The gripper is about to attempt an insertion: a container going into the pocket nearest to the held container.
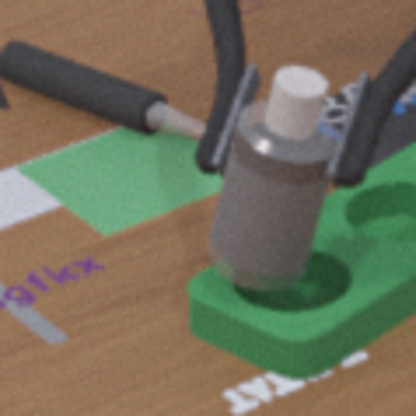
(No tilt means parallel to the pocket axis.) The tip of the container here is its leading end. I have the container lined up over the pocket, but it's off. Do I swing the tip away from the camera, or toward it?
Toward the camera.

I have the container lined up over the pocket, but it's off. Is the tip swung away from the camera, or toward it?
Away from the camera.

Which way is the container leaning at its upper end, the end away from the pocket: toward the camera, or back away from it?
Toward the camera

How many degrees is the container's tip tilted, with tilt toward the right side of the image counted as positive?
-13°

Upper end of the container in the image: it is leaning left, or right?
right

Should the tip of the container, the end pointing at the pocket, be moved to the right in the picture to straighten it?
Yes

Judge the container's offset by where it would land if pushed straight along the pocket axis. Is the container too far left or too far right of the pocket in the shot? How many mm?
Left, 9 mm
